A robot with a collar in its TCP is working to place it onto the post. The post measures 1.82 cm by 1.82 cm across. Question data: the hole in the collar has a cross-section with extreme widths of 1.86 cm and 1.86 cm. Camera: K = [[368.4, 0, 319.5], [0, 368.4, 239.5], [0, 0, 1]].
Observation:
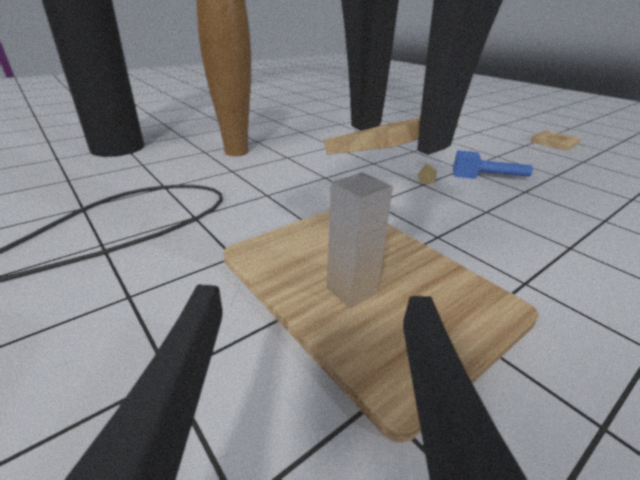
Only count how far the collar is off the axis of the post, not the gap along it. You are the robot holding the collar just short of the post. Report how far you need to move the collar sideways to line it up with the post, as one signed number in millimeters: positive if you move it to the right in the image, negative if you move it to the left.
-9.5 mm
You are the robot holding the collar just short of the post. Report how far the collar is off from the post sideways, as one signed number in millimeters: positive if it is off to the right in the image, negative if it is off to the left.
+9.5 mm
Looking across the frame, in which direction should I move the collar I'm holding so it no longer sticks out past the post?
To the left.
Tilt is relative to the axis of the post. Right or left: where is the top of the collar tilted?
left
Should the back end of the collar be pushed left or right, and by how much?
Right, 16.0°
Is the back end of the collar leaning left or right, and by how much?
Left, 16.0°
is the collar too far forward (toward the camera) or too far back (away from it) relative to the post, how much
too far back, 9.2 mm
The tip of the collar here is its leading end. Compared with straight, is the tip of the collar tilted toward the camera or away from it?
The tip is tilted 13.5° toward the camera.
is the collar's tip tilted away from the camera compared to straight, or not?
no
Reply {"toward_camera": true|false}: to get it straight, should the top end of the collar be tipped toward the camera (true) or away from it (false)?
{"toward_camera": true}
